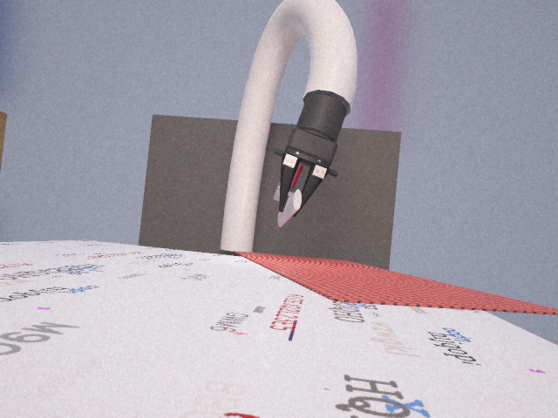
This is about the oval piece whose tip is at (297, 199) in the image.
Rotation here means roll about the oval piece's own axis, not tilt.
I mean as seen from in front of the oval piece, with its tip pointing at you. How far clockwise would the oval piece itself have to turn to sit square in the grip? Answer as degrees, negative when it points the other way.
+15
